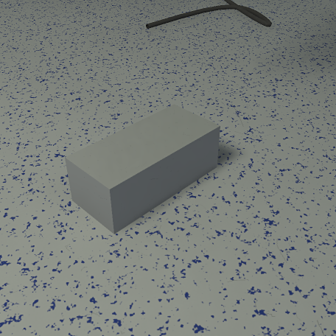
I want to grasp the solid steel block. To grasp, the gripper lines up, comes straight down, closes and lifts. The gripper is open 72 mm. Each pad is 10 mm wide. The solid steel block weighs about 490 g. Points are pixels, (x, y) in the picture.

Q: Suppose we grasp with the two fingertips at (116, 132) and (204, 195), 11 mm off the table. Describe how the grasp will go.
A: It's held firmly, and lifts cleanly.
